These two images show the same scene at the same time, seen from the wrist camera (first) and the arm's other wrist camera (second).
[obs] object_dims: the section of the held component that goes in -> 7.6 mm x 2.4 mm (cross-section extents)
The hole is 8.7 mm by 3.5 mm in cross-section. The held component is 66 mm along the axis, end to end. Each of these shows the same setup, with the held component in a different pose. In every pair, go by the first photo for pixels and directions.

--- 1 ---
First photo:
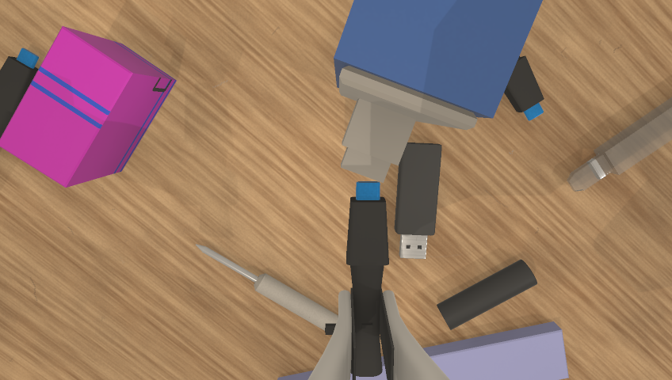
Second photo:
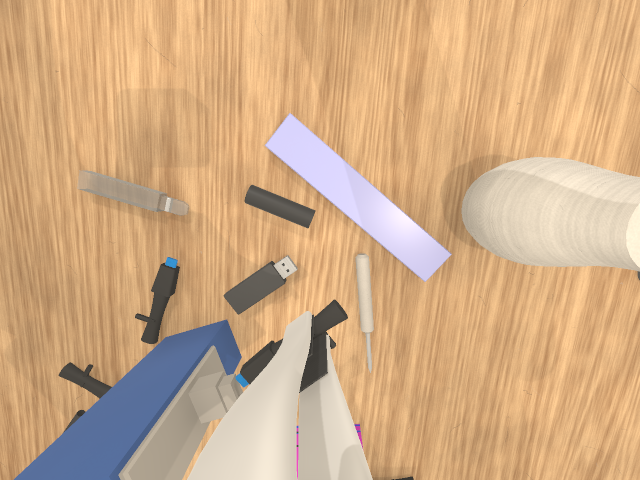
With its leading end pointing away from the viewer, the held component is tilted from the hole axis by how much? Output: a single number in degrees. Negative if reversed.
-4
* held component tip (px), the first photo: [368, 182]
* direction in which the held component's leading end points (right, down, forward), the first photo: [0.00, -0.98, -0.20]

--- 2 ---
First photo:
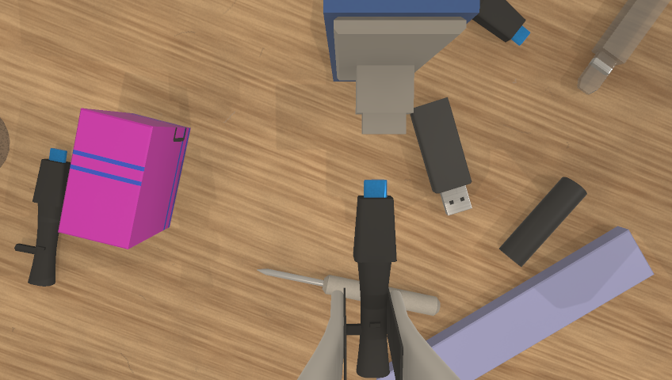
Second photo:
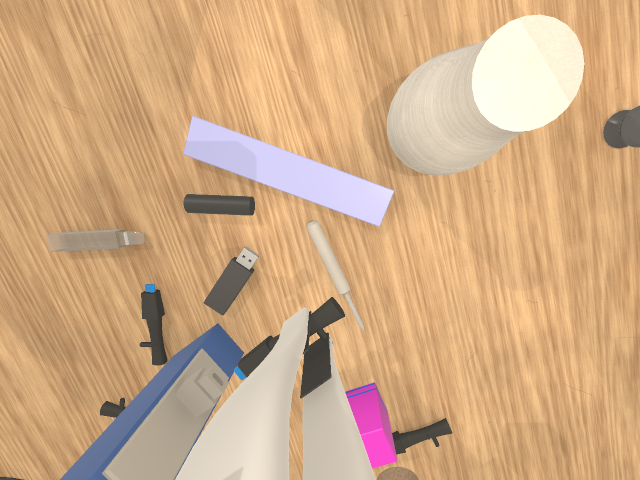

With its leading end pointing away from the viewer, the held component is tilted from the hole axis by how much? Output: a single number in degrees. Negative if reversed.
-1
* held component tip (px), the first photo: [375, 179]
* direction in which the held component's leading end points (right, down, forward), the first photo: [0.00, -0.99, -0.13]
